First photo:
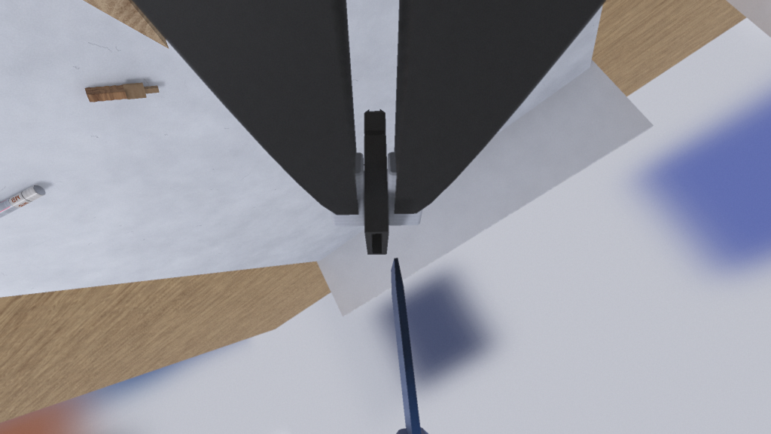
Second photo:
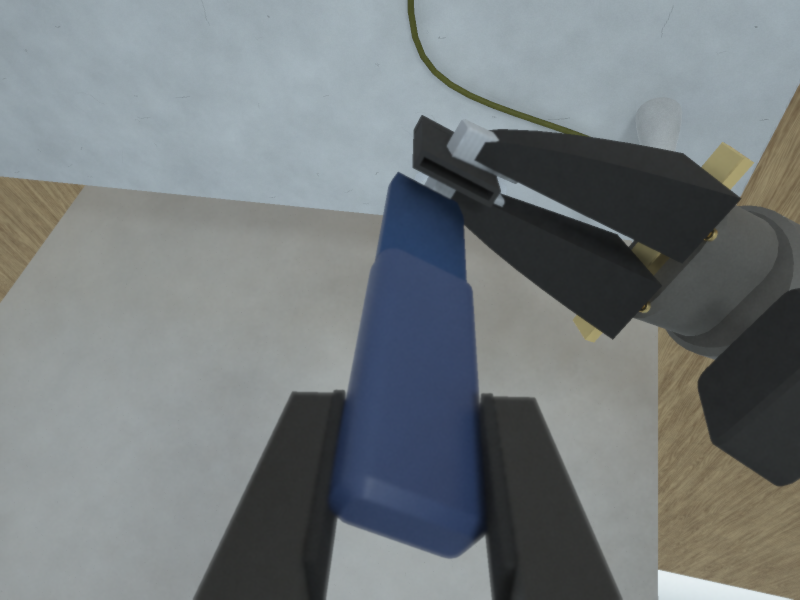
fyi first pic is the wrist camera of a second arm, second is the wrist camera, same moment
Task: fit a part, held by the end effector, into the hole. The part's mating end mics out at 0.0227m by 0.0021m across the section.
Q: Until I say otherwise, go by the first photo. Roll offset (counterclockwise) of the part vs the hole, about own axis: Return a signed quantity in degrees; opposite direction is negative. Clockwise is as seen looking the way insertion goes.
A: -1
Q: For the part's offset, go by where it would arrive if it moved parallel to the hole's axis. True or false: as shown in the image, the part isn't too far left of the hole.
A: True
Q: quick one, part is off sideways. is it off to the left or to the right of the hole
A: to the right
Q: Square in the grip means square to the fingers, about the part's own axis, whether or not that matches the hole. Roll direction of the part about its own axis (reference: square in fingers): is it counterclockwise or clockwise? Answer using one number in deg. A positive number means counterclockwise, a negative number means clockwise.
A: -28
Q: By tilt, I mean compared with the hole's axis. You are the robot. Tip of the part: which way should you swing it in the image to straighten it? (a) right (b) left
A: a
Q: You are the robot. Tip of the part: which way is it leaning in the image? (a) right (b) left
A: b
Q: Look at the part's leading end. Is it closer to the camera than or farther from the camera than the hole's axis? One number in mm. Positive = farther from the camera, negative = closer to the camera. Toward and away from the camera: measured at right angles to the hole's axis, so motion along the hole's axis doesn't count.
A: 7.4
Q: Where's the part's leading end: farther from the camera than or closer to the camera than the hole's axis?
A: Farther
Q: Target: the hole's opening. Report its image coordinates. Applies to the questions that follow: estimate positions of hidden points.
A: (377, 244)
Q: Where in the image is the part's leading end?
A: (394, 264)
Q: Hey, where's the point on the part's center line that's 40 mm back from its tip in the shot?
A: (410, 414)
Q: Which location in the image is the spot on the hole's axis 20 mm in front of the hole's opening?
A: (378, 317)
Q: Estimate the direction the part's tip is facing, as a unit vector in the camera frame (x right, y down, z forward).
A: [-0.09, -0.94, 0.34]
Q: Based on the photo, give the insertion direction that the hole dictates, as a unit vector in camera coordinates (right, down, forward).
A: [-0.02, -0.94, 0.34]
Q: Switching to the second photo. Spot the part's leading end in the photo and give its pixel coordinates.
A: (427, 188)
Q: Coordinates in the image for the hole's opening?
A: (457, 179)
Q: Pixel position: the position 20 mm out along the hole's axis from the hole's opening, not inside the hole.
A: (461, 207)
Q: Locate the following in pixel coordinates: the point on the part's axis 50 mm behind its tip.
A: (421, 290)
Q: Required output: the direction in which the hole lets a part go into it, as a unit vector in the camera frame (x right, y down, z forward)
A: [0.03, -0.55, 0.84]
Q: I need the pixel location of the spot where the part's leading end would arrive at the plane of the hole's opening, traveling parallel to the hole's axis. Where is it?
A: (427, 182)
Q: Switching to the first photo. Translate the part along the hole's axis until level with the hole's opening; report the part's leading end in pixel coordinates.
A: (393, 250)
